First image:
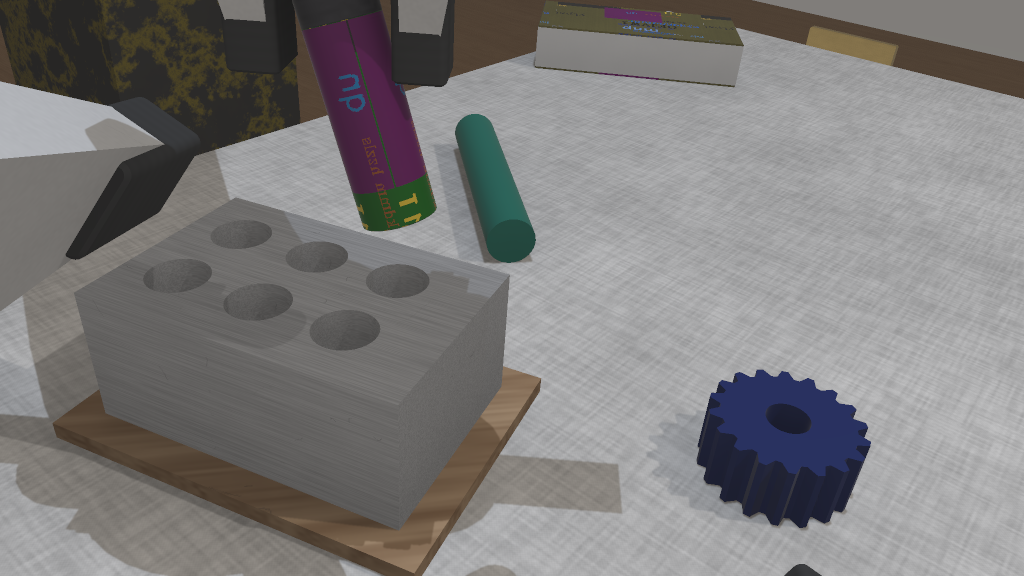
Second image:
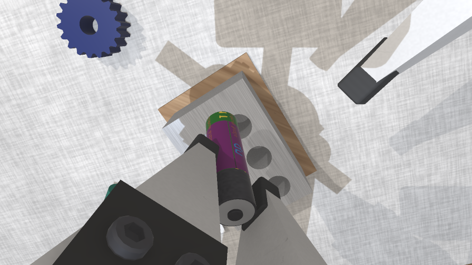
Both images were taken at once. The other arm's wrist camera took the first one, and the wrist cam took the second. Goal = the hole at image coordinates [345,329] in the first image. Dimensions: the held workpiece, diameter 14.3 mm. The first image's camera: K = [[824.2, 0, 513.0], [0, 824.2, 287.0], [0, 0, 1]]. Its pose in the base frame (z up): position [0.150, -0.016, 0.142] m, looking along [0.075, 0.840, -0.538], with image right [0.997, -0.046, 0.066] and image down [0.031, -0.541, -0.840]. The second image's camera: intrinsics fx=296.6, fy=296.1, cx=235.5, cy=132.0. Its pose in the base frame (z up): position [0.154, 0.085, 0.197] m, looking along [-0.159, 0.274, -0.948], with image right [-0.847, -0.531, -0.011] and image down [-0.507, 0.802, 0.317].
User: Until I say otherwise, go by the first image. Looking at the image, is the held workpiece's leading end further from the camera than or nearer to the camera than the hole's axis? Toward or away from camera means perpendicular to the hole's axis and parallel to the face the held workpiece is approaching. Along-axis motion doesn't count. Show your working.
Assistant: The first image: tip at (400, 218), hole at (345, 329)
The second image: tip at (221, 124), hole at (238, 126)
Let g be the gap along the axis, d the offset away from the first image's camera, and s the offset to the right in the first image
s ≈ 11.6 mm
In the first image it looks 20.2 mm out along the axis: 0.81 g + 0.58 d - 0.02 s = 20.2
In the second image it looks -1.1 mm out along the axis: 0.3 g + 0.86 d - 0.41 s = -1.1
Solving: g = 29.6 mm, d = -6.1 mm
Final answer: Nearer
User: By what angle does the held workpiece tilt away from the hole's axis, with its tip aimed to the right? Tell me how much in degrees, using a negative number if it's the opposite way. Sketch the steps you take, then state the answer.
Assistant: Tip at (400, 218)
30 mm back along its center line: (353, 58)
If it were straight, that would be at (399, 61)
The difference has a component of 45.3 px to the left
At about 5.9 px/mm, that's 45.3 / 5.9 = 7.7 mm
Its back end leans asin(7.7 / 30) = 15° that way, so its tip points to the right
Final answer: 15
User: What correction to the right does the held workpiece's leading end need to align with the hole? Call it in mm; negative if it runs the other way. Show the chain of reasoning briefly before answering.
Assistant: Tip at (400, 218), hole at (345, 329)
Gap along the axis ≈ 29.5 mm
Pushed straight in, it lands at (401, 344)
Its miss has a component of 56.1 px to the right
Scale that way ≈ 4.85 px/mm
Offset = 56.1 / 4.85 = 11.6 mm
Final answer: -11.6
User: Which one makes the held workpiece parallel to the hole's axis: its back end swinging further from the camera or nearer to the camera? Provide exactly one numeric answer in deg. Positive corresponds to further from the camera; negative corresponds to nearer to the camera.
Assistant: -13
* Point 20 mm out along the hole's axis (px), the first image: (340, 247)
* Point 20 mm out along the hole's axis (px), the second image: (238, 138)
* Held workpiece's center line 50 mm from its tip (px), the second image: (234, 213)
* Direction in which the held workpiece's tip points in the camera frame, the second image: [-0.12, -0.59, 0.80]
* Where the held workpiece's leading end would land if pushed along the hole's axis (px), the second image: (224, 108)
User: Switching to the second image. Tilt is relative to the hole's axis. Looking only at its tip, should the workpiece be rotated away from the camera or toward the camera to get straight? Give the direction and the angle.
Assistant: Away from the camera, 17°
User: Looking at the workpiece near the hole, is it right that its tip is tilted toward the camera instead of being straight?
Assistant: Yes
